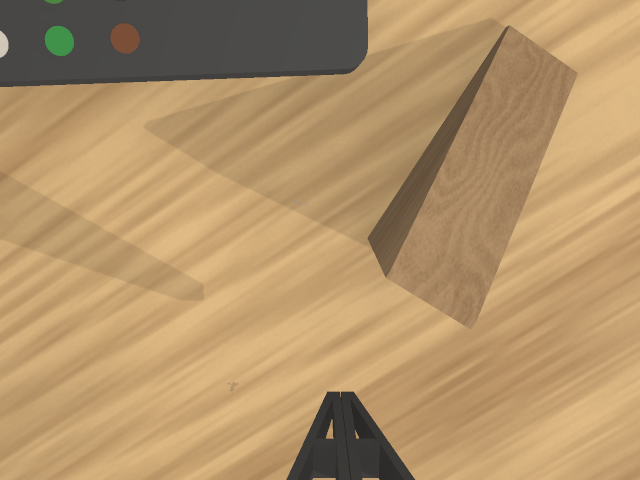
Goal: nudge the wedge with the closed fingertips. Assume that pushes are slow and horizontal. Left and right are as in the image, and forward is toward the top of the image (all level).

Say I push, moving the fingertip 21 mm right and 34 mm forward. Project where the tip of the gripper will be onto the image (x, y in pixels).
(425, 275)

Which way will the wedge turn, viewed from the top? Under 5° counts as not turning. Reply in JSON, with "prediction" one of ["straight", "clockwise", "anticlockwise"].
{"prediction": "straight"}
